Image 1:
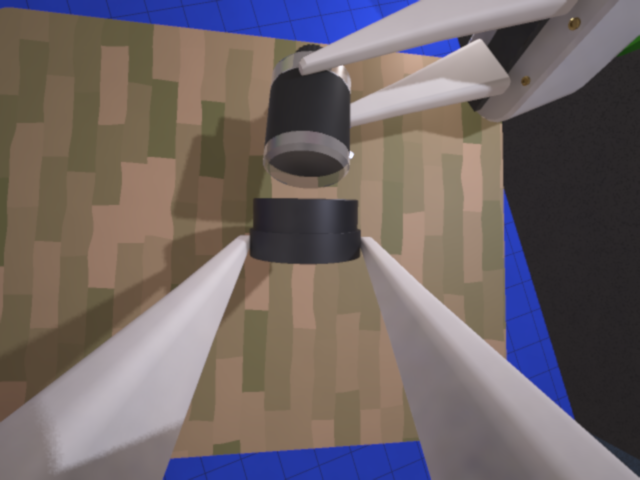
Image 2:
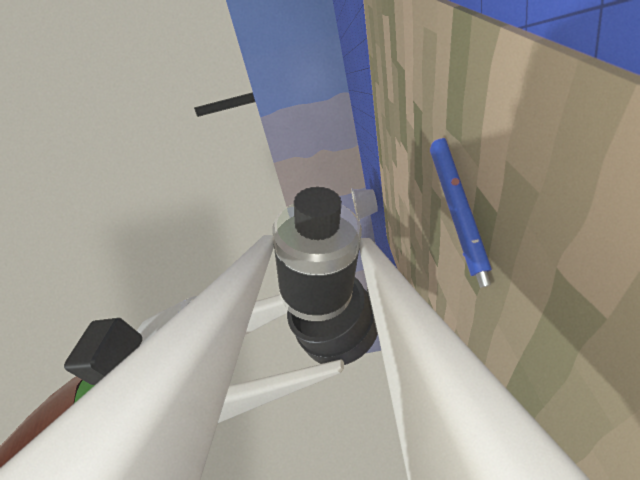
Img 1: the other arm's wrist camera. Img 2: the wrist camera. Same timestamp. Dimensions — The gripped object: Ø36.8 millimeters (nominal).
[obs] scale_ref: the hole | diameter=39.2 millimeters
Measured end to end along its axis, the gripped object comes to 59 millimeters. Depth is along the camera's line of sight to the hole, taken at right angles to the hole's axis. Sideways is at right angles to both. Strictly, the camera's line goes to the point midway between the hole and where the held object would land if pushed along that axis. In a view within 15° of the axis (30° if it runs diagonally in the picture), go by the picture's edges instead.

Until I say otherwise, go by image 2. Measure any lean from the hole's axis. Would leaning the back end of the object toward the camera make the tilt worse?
Yes
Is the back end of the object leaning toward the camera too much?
Yes
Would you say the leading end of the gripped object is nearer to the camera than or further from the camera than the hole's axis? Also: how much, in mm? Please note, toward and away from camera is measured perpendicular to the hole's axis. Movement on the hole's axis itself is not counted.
0 mm
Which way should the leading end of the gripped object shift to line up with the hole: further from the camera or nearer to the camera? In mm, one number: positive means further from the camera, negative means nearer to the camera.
0
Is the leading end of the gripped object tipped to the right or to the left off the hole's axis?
Left
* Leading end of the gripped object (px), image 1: (306, 171)
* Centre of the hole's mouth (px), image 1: (306, 199)
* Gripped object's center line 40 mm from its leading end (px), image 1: (310, 93)
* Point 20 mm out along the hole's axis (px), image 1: (306, 151)
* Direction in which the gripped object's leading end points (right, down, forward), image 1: [-0.04, 0.96, -0.29]
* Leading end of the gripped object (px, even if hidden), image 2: (315, 291)
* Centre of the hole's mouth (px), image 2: (324, 303)
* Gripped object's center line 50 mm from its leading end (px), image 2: (317, 219)
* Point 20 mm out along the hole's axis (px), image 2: (309, 281)
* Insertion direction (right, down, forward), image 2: [0.37, 0.67, 0.64]
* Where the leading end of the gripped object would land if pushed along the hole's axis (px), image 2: (324, 303)
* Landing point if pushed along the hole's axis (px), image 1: (305, 199)
